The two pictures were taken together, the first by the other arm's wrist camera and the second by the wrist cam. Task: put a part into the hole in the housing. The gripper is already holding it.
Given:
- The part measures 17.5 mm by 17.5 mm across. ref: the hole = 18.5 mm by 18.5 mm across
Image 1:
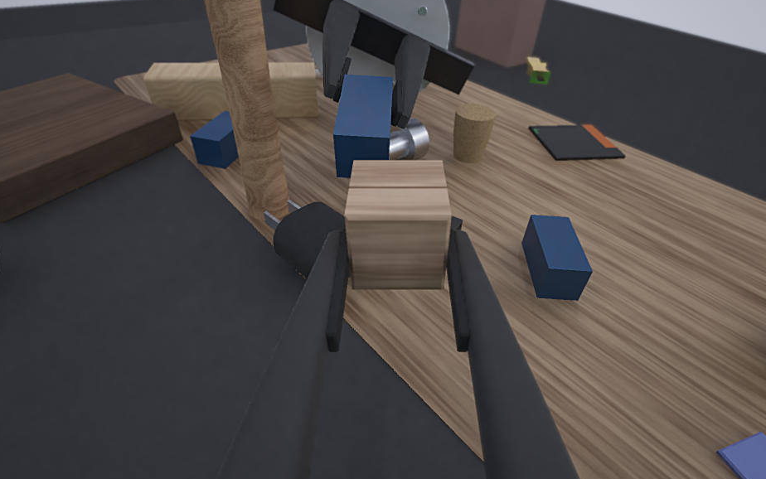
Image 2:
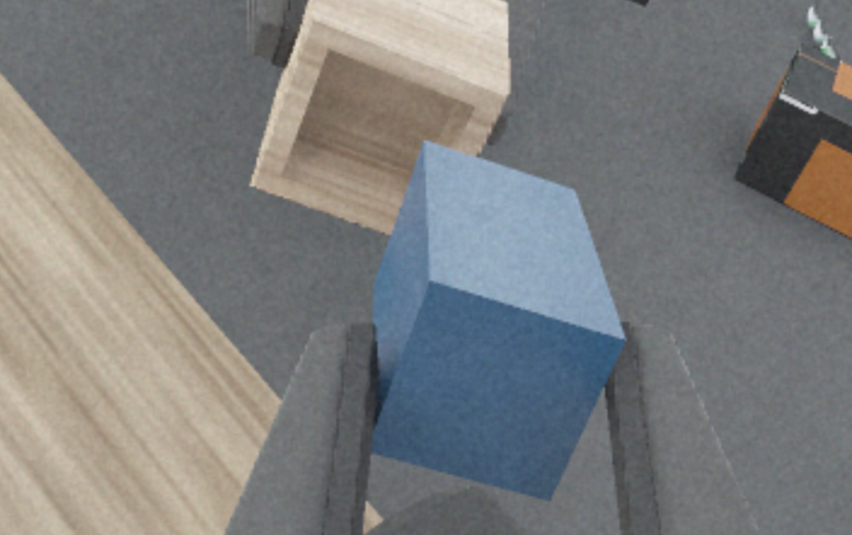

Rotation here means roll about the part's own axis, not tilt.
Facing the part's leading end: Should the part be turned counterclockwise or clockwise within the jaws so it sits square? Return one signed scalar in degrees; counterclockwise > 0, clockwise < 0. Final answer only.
-20
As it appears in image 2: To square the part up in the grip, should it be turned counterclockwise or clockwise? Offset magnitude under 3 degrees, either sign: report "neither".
counterclockwise
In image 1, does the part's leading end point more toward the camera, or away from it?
toward
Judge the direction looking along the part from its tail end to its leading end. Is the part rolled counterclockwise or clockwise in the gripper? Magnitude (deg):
20 degrees clockwise
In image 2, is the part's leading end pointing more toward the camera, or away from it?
away
